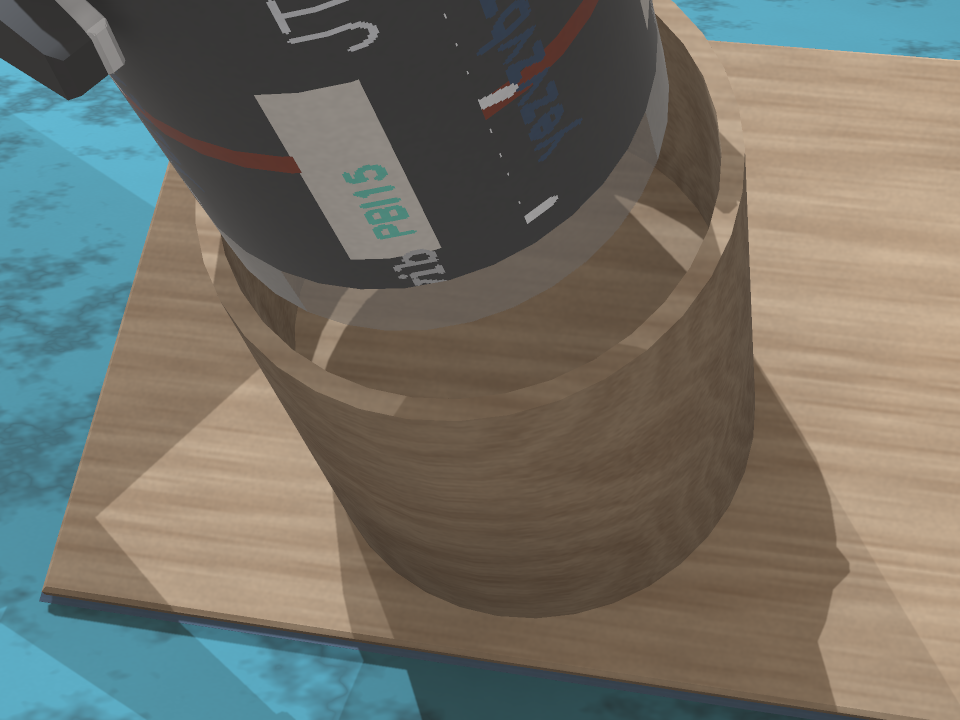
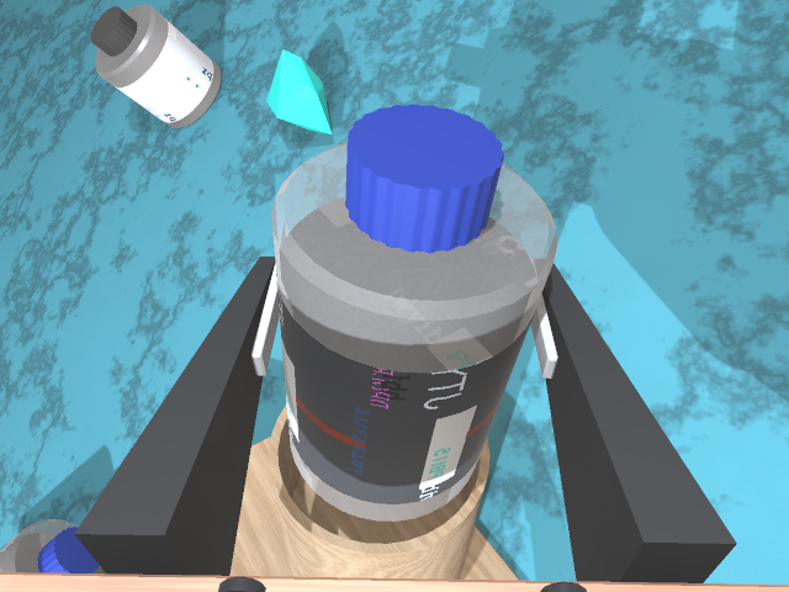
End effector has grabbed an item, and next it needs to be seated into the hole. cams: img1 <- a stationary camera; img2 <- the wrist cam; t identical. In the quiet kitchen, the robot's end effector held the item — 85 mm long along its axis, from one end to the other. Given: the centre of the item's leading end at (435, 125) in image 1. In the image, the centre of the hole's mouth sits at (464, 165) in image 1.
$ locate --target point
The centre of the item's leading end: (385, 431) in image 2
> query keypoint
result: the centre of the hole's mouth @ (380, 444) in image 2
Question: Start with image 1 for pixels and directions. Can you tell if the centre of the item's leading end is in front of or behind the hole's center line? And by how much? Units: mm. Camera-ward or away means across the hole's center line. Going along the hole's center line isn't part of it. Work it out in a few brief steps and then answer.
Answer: Image 1: leading end at (435, 125), hole at (464, 165)
Image 2: leading end at (385, 431), hole at (380, 444)
Let g be the gap along the axis, d the offset away from image 1's camera, and s the offset to the right in image 1
s ≈ -1.7 mm
In image 1 it looks 4.8 mm out along the axis: 0.53 g + 0.85 d + 0.01 s = 4.8
In image 2 it looks 3.2 mm out along the axis: 0.54 g - 0.74 d + 0.4 s = 3.2
Solving: g = 8.1 mm, d = 0.6 mm
=> Behind, 0.6 mm
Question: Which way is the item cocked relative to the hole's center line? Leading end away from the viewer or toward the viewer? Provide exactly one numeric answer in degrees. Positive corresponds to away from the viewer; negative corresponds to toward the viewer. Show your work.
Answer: If it were straight, the item would be seen about 33° from end-on
It's seen about 35° from end-on
Its rear end leans 35 - 33 = 2° away from the viewer, so its leading end points toward the viewer
=> -2
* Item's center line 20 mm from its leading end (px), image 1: (385, 13)
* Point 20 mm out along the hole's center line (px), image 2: (381, 398)
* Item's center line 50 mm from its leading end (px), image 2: (404, 299)
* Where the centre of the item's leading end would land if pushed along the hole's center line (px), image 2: (384, 448)
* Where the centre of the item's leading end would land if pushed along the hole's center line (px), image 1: (447, 164)
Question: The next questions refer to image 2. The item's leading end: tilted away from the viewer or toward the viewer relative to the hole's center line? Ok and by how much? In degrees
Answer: Away, 3 deg
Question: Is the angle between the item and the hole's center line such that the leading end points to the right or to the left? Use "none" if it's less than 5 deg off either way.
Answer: none
